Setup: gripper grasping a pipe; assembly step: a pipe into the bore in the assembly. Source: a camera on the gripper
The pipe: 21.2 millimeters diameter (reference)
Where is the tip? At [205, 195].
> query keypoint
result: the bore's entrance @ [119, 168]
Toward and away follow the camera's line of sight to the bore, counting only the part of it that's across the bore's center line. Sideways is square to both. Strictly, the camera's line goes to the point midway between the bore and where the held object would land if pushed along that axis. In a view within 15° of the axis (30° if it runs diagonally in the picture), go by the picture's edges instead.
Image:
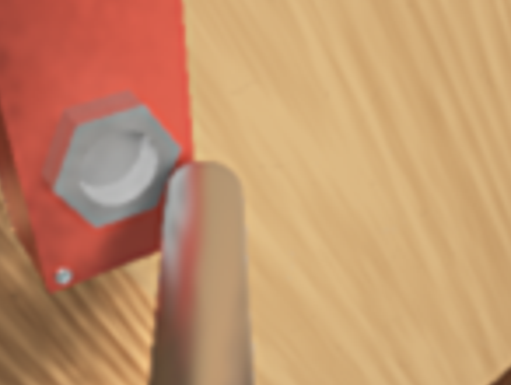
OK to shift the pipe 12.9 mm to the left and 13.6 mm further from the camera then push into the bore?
Not yet. That move goes the wrong way. Swing the pipe's back end 21 deg to the right and 20 deg further from the camera, pivoting on its tip. Move the pipe 12.9 mm to the left and 13.6 mm nearer to the camera. Then push it straight in.
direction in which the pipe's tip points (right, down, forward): [0.02, -0.60, 0.80]
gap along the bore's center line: 16.6 mm
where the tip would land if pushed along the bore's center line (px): [178, 166]
